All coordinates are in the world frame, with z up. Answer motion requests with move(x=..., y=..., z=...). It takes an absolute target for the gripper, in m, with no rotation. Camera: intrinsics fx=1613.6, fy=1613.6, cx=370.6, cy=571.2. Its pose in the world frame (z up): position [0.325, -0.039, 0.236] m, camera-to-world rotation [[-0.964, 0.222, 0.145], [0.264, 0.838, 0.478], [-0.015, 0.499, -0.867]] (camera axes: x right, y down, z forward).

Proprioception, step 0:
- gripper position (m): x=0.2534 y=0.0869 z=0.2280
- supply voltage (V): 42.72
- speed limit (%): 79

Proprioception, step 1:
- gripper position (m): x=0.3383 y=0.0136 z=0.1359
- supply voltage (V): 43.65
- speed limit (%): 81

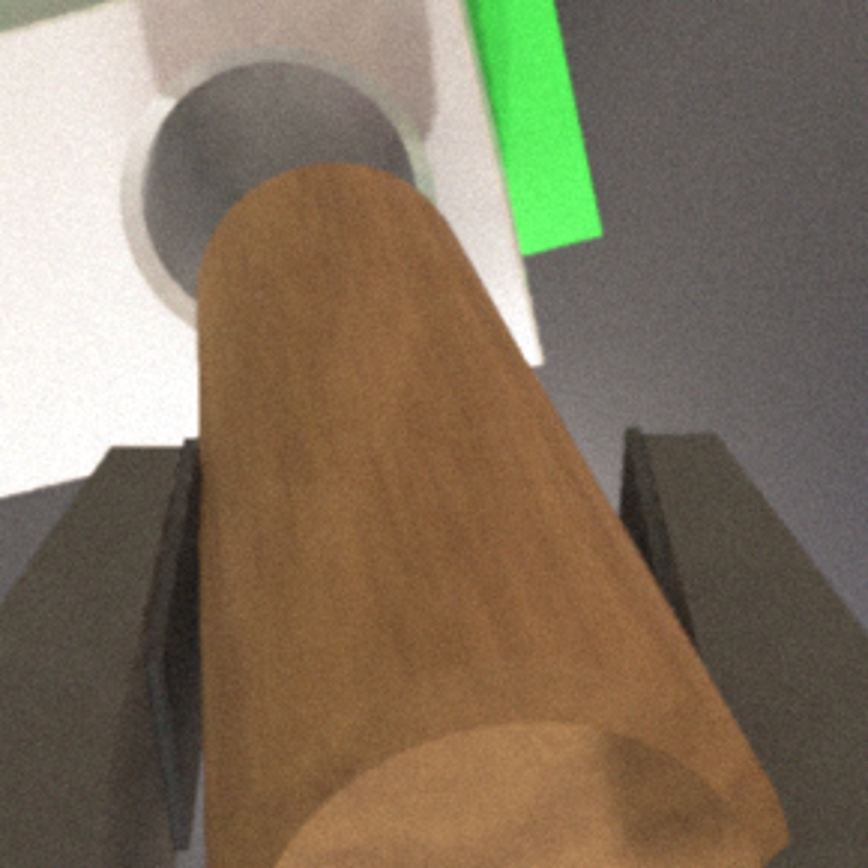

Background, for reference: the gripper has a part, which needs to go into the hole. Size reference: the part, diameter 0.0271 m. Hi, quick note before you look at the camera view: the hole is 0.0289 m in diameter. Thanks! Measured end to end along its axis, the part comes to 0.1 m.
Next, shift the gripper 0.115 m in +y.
move(x=0.3383, y=0.1286, z=0.1359)
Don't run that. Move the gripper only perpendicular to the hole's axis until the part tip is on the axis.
move(x=0.3426, y=0.0066, z=0.1359)
